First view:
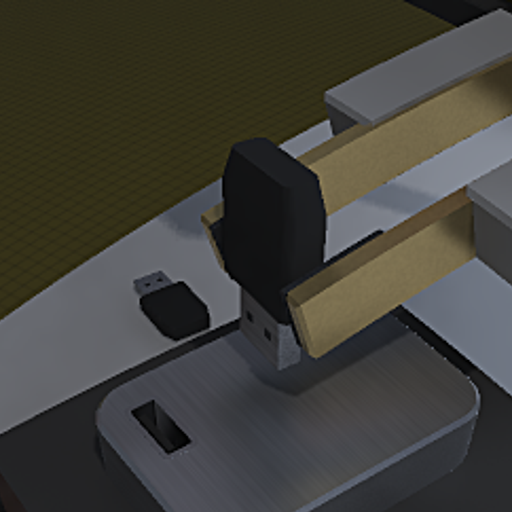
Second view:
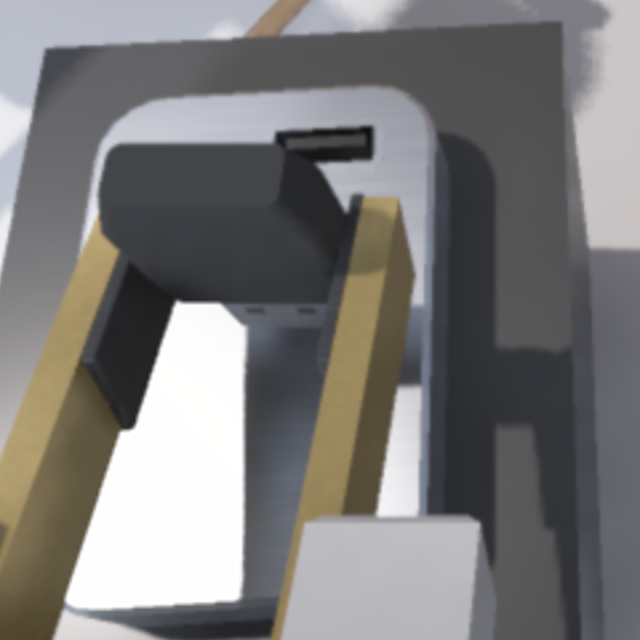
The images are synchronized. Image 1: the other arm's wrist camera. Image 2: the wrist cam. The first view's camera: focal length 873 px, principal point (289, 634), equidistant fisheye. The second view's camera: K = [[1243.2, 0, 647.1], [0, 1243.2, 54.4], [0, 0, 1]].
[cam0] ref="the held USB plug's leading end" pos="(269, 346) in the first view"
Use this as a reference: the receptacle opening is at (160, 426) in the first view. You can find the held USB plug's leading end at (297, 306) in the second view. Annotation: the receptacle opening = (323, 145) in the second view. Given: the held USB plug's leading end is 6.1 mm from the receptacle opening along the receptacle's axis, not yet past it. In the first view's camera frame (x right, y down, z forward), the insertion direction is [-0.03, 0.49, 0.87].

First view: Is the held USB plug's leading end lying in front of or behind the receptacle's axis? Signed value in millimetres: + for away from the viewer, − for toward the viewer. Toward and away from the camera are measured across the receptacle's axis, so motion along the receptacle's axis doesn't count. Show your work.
The first view: lower end at (269, 346), receptacle at (160, 426)
The second view: lower end at (297, 306), receptacle at (323, 145)
Let g be the gap along the axis, d the offset away from the first view's camera, and s the offset to the right in the first view
s ≈ 18.7 mm
In the first view it looks 11.3 mm out along the axis: 0.69 g + 0.72 d - 0.07 s = 11.3
In the second view it looks -14.1 mm out along the axis: 0.48 g - 0.76 d - 0.44 s = -14.1
Solving: g = 6.2 mm, d = 11.6 mm
Answer: 11.6
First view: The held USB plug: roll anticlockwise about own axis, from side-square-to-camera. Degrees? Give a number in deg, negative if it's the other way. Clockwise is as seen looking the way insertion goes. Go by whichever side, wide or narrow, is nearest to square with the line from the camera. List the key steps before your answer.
Across its lower end, its midline runs from (258, 351) to (281, 341)
Square to the camera, that would run from (256, 346) to (283, 346)
So it's rolled about 33° anticlockwise
Answer: 33
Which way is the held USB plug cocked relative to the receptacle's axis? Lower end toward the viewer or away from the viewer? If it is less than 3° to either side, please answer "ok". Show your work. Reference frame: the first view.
If it were straight, the held USB plug would be seen about 49° from end-on
It's seen about 49° from end-on
Its back end leans 49 - 49 = 0°
Answer: ok
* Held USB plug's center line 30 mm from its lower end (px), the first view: (273, 195)
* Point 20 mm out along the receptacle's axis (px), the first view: (149, 334)
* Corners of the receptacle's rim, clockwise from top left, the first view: (129, 411), (153, 399), (193, 442), (167, 455)
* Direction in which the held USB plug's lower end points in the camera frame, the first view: [-0.03, 0.49, 0.87]
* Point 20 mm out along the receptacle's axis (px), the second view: (281, 67)
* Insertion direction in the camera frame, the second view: [0.00, 0.48, 0.88]
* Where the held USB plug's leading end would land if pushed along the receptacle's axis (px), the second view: (311, 322)
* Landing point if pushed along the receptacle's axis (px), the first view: (269, 372)
